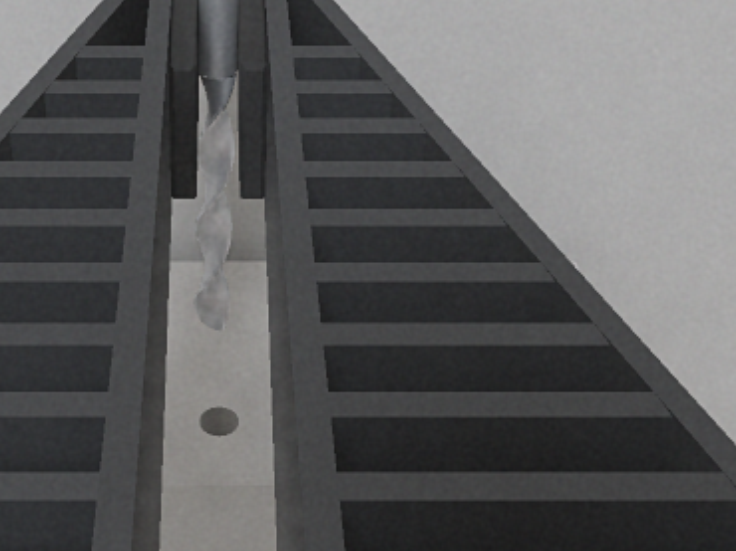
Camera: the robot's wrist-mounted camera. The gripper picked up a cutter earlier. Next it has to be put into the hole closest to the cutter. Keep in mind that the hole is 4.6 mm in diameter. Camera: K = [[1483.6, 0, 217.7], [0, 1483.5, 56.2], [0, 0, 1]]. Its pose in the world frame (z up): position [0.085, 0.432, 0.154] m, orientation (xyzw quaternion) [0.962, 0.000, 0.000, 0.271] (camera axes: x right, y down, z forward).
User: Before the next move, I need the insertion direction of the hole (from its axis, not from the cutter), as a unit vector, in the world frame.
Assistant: [0.00, -1.00, 0.00]
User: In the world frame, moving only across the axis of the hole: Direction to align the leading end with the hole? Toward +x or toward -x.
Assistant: +x
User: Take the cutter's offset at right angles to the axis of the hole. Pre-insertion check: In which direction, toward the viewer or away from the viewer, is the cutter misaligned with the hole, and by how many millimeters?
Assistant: Away from the viewer, 4.1 mm
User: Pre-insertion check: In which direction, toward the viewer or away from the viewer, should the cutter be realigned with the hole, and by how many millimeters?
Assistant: Toward the viewer, 4.1 mm
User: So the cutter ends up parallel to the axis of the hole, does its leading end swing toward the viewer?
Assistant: No
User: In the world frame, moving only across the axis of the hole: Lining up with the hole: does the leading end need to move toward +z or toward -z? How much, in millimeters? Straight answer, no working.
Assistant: 4.1 mm +z
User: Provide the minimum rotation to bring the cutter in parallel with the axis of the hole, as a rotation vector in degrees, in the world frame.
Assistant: [2, 0, 1]
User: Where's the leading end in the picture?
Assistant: x=211, y=321
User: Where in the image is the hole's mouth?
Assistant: x=219, y=421
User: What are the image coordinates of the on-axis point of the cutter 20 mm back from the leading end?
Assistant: x=214, y=175
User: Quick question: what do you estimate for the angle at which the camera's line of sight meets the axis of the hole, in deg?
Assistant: 45
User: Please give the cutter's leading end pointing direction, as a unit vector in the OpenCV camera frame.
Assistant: [-0.02, 0.87, 0.50]
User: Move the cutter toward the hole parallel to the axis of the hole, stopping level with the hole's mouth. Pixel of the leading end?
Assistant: x=211, y=395
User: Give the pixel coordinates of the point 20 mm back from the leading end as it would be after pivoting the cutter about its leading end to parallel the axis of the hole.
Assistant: x=210, y=178
